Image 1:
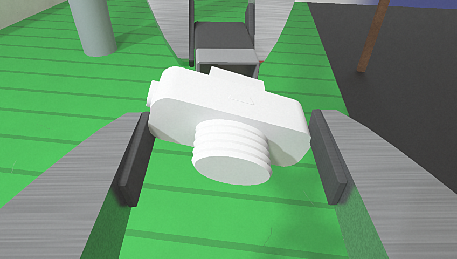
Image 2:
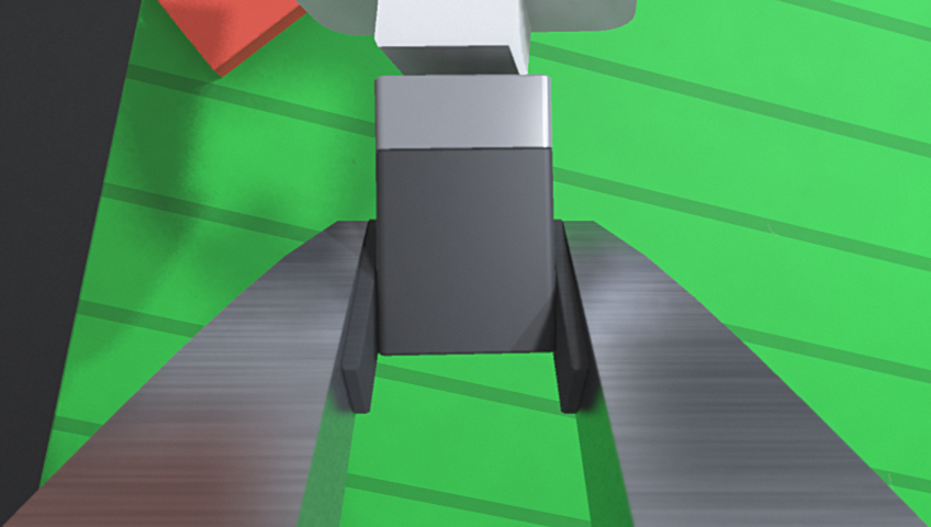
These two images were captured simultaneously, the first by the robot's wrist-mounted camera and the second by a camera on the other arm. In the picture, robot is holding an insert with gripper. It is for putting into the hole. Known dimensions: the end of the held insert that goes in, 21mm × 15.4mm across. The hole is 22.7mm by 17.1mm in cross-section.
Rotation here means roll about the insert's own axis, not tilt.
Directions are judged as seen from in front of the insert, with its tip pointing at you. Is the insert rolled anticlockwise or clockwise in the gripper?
Anticlockwise
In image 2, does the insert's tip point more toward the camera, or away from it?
Toward
